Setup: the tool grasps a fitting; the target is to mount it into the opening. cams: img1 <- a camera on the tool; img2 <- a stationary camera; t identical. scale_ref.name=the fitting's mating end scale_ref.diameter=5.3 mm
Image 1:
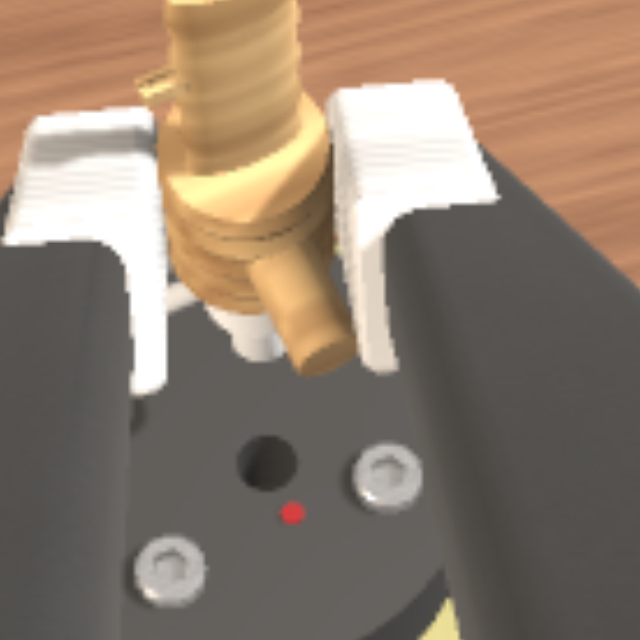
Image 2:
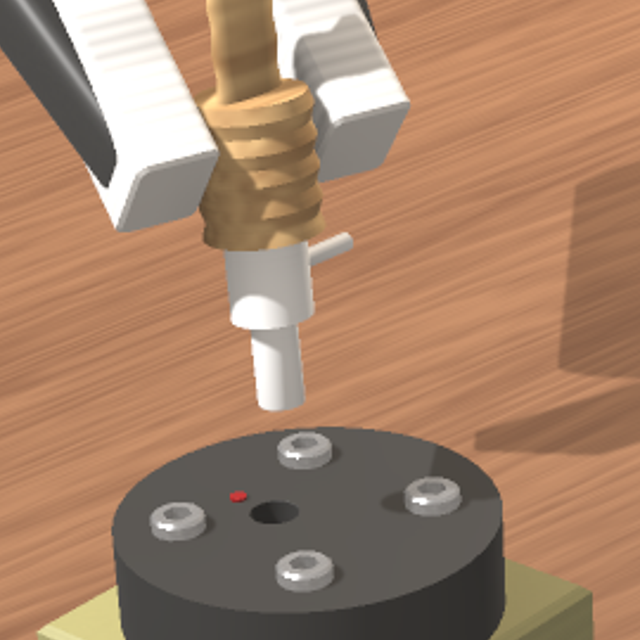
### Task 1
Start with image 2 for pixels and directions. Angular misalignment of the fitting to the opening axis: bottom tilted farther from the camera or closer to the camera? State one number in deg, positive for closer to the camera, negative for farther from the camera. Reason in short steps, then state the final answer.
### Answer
Bottom at (281, 403)
30 mm back along its center line: (255, 146)
If it were straight, that would be at (265, 155)
The difference has a component of 12.0 px farther from the camera
At about 3.5 px/mm, that's 12.0 / 3.5 = 3.4 mm
Its tail end leans asin(3.4 / 30) = 7° that way, so its bottom points closer to the camera
Answer: 7

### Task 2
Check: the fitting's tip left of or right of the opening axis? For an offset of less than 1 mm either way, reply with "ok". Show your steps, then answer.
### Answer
Bottom at (281, 403), opening at (274, 512)
Gap along the axis ≈ 16.0 mm
Pushed straight in, it lands at (290, 527)
Its miss has a component of 14.8 px right
Scale that way ≈ 8.75 px/mm
Offset = 14.8 / 8.75 = 1.7 mm
Answer: Right

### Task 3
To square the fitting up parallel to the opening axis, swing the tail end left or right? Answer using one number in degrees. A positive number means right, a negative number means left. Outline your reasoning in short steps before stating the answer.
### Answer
Bottom at (281, 403)
30 mm back along its center line: (255, 146)
If it were straight, that would be at (265, 155)
The difference has a component of 9.2 px left
At about 9.3 px/mm, that's 9.2 / 9.3 = 1.0 mm
Its tail end leans asin(1.0 / 30) = 2° that way, so its bottom points right
Answer: 2

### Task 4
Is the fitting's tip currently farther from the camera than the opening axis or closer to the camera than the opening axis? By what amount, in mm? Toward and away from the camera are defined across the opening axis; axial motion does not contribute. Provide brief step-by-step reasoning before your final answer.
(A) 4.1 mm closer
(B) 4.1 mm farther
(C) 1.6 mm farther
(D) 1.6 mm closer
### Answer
Image 2: bottom at (281, 403), opening at (274, 512)
Image 1: bottom at (261, 335), opening at (266, 462)
Let g be the gap along the axis, d the offset away from image 2's camera, and s the offset to the right in image 2
s ≈ 1.7 mm
In image 2 it looks 12.2 mm out along the axis: 0.88 g + 0.47 d = 12.2
In image 1 it looks 11.0 mm out along the axis: 0.44 g - 0.82 d + 0.36 s = 11.0
Solving: g = 16.0 mm, d = -4.1 mm
Answer: A
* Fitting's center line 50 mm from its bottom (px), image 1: (235, 49)
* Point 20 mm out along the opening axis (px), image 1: (261, 356)
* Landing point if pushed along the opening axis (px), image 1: (265, 420)

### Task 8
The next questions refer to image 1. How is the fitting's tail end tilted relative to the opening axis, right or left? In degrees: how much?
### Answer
Left, 1 deg
